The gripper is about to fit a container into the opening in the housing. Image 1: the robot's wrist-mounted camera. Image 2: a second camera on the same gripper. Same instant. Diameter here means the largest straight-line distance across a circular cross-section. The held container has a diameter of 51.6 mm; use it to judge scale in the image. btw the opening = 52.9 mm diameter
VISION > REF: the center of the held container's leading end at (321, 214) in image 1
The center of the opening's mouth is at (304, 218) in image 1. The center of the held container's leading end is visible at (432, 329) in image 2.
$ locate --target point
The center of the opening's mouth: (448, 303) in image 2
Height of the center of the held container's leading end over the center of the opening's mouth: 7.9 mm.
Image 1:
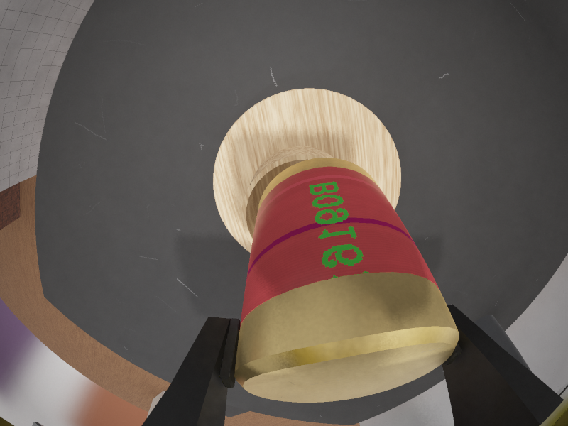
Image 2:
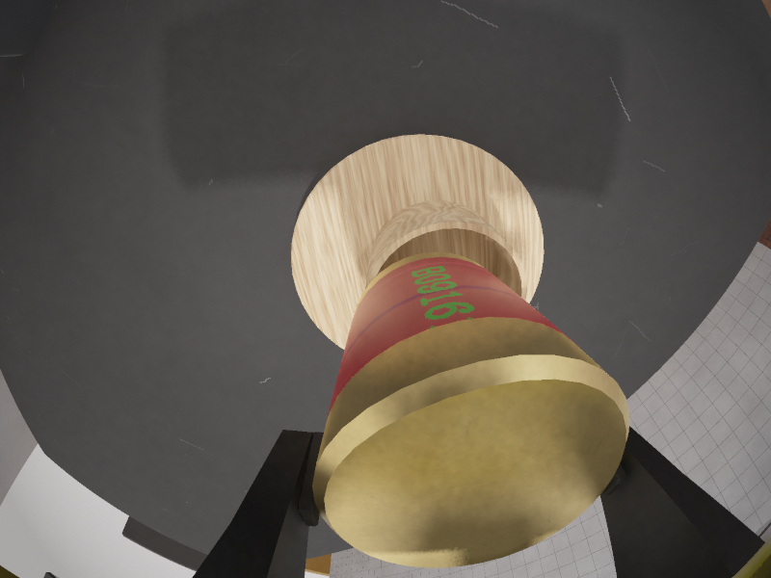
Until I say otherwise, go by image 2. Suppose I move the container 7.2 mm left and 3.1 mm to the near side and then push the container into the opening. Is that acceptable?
No. That move goes the wrong way. Tilt the container's back end 4° left and 11° to the far side, pivoting on its leading end. Move the container 7.2 mm right and 3.1 mm to the near side. Then slide it straight in.
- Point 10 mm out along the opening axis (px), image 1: (306, 228)
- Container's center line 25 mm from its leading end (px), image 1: (330, 259)
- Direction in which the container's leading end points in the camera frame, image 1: [0.00, -0.57, 0.82]
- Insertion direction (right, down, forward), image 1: [0.00, -0.40, 0.92]
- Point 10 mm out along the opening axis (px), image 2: (453, 320)
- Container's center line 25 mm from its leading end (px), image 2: (446, 370)
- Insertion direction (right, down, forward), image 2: [0.01, -0.47, 0.88]
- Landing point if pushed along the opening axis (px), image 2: (430, 316)
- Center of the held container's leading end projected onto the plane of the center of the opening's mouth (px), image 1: (318, 207)

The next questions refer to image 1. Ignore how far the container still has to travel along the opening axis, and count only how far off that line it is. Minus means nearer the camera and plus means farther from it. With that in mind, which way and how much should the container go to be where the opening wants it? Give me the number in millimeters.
+3.3 mm

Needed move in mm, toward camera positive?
-3.3 mm

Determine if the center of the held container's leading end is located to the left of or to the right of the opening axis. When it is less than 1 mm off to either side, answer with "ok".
Right

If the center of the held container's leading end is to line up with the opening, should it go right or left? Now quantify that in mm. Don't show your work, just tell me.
7.2 mm left

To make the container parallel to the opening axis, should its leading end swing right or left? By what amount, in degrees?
3° left

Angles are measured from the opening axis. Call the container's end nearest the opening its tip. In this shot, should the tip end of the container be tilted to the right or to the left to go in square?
It should be tilted to the left.
